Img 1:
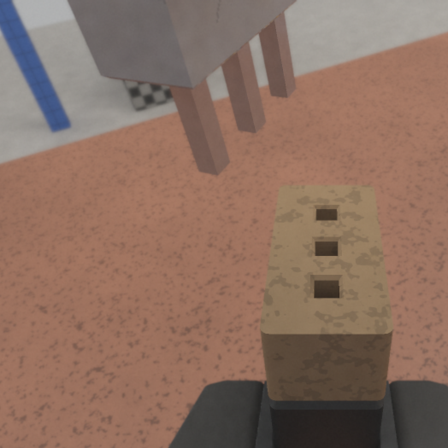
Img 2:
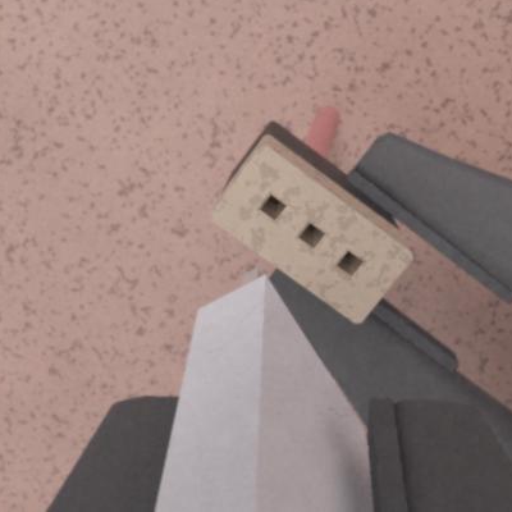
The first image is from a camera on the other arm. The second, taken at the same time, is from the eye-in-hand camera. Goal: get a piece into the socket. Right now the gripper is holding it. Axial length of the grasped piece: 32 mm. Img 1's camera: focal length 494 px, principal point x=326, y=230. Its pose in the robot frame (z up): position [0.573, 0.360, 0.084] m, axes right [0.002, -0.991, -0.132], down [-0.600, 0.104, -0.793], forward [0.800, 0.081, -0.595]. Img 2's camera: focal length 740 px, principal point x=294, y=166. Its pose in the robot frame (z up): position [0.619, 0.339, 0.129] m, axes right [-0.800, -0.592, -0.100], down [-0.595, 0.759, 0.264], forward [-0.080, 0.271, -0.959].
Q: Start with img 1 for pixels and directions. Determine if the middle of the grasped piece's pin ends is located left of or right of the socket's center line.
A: Left

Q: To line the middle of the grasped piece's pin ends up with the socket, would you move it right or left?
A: Right

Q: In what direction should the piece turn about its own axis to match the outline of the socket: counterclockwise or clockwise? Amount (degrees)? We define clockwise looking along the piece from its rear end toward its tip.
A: Counterclockwise, 24°

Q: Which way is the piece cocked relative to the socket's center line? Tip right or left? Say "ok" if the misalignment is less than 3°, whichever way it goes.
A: Right

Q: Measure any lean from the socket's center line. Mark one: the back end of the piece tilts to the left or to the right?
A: left

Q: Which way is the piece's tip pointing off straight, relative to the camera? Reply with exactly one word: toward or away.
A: away

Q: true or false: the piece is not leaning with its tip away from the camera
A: false
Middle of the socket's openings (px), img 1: x=326, y=246
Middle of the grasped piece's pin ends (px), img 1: x=252, y=126
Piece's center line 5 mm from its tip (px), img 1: x=236, y=61
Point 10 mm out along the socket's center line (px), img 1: x=326, y=145
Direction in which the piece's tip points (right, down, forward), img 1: [0.10, 0.72, 0.69]
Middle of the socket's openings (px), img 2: x=311, y=236
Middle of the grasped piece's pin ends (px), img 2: x=283, y=321
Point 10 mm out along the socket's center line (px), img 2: x=313, y=265
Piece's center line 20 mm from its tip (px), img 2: x=284, y=478
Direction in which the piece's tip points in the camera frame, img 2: [-0.02, -0.31, 0.95]
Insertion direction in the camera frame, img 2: [0.01, -0.17, 0.99]
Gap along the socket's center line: 11.9 mm
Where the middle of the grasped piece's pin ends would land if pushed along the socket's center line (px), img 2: x=285, y=279
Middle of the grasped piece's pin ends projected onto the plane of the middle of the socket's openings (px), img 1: x=264, y=250
